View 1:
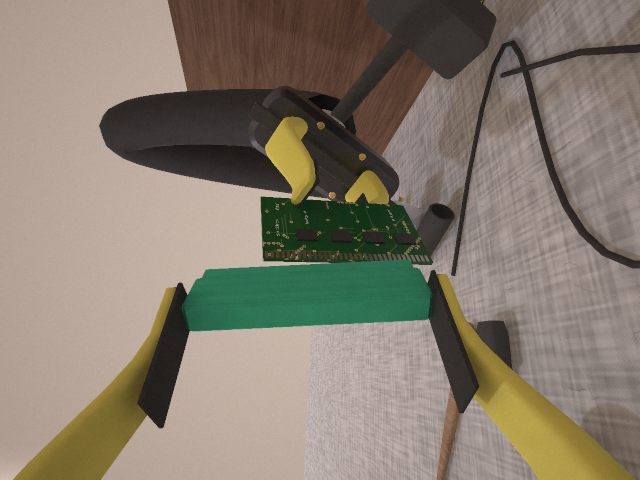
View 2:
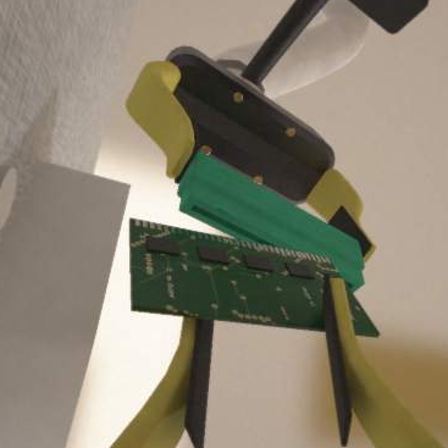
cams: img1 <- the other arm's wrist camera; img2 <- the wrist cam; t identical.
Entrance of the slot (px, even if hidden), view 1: (308, 273)
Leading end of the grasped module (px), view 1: (352, 262)
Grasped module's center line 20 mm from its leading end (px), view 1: (342, 228)
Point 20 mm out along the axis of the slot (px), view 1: (308, 247)
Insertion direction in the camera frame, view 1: [0.02, 0.46, -0.89]
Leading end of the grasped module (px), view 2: (239, 241)
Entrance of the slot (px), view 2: (280, 251)
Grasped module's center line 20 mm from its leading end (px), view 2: (255, 279)
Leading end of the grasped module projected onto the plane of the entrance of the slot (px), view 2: (240, 229)
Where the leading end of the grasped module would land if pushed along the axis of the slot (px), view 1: (354, 269)
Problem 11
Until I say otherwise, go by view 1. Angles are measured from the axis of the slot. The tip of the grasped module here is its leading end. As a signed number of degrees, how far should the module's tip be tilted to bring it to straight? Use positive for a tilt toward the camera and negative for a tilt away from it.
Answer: +16°
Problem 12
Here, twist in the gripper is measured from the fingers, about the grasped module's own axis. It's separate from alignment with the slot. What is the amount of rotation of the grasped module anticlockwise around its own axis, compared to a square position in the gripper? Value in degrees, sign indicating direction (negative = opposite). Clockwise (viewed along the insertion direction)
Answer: -26
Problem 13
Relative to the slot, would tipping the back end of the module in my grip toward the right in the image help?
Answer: Yes
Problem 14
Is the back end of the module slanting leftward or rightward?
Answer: It slants leftward.
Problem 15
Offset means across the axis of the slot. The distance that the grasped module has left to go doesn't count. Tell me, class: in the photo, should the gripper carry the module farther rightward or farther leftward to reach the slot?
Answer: It should carry it farther leftward.
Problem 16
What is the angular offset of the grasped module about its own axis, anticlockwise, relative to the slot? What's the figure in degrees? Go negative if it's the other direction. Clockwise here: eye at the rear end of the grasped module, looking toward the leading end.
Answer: 11
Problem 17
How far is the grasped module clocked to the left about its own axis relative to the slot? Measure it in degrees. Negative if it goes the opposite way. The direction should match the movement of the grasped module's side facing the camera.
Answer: -11
